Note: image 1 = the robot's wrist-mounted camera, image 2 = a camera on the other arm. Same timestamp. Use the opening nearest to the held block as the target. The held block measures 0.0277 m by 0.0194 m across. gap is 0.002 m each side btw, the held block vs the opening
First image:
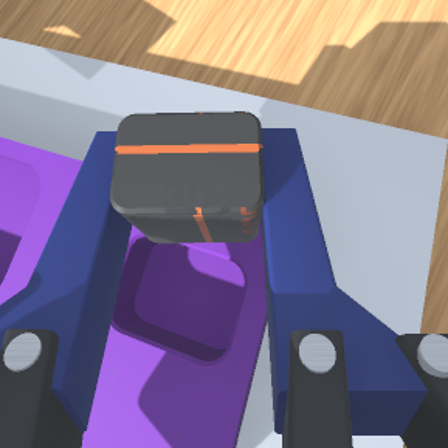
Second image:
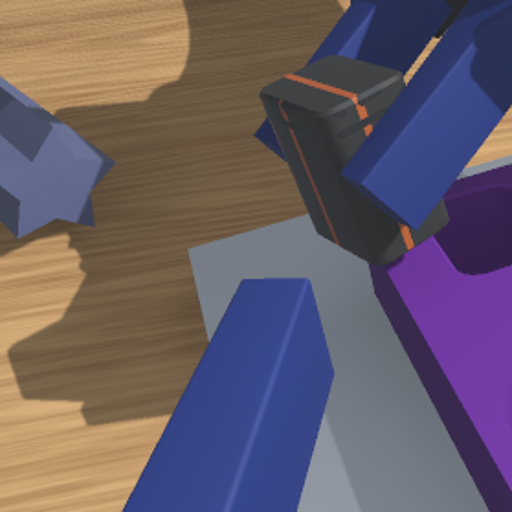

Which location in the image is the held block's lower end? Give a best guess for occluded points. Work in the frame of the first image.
(202, 203)
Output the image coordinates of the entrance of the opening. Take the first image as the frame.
(175, 294)
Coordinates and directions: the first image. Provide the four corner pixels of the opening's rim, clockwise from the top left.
(135, 229), (249, 267), (221, 369), (103, 322)
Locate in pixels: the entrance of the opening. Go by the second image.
(487, 225)
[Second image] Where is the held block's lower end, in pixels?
(382, 227)
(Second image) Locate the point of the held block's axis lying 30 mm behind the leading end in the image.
(334, 100)
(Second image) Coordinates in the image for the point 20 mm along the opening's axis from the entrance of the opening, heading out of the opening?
(477, 145)
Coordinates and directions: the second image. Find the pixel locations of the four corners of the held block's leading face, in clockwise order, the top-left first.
(316, 232), (382, 192), (451, 223), (381, 268)
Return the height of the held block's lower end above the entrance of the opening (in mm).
6.6 mm
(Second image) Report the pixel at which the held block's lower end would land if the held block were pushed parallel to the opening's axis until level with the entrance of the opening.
(387, 253)
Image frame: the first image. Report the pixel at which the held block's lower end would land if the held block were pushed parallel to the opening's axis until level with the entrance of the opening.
(207, 206)
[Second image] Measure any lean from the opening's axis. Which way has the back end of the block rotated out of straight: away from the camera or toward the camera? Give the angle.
Away from the camera, 3°
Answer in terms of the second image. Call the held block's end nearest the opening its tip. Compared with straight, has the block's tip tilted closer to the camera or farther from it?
Closer to the camera.
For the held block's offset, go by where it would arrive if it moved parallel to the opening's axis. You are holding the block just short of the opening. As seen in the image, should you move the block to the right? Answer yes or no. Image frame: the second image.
Yes
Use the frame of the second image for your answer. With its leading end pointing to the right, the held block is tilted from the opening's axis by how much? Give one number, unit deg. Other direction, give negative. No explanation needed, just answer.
8
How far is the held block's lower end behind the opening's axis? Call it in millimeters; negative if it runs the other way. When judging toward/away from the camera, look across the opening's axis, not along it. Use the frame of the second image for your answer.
-4.7
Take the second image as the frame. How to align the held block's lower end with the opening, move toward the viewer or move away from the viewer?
Away
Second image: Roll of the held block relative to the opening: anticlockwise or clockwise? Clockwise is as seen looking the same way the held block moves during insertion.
Anticlockwise
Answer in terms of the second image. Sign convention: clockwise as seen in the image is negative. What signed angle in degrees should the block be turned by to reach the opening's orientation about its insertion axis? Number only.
-18
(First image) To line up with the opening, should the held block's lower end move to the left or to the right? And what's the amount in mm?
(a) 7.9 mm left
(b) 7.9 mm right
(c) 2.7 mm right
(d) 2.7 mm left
a
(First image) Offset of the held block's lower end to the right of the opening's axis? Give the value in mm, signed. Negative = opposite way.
7.9
